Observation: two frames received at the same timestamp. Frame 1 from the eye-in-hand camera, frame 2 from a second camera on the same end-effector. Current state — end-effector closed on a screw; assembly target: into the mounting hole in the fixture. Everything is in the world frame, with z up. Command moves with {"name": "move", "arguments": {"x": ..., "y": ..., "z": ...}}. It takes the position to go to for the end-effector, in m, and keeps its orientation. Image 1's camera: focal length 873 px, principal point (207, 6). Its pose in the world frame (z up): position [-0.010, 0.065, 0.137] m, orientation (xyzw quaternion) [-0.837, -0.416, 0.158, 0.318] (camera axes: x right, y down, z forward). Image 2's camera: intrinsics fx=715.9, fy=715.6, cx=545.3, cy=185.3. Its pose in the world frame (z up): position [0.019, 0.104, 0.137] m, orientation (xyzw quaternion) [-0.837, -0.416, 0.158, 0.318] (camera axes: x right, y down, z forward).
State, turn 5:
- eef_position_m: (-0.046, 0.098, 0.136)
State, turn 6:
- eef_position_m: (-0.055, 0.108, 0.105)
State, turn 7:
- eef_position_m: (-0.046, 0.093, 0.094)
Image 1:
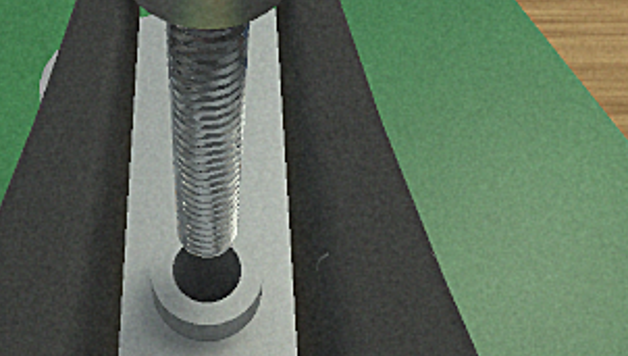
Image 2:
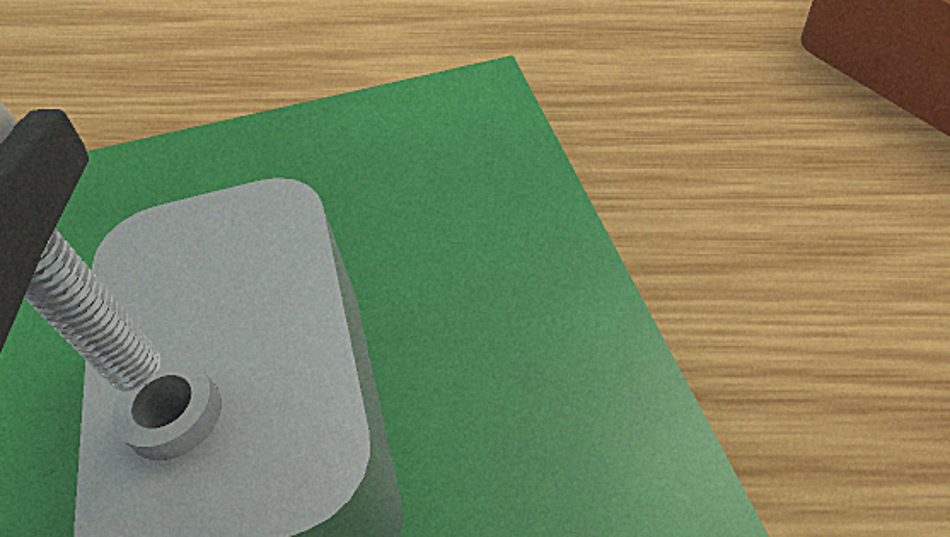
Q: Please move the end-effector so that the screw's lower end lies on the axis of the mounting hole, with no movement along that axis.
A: {"name": "move", "arguments": {"x": -0.046, "y": 0.093, "z": 0.094}}
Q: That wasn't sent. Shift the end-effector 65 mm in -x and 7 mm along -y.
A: {"name": "move", "arguments": {"x": -0.111, "y": 0.086, "z": 0.094}}
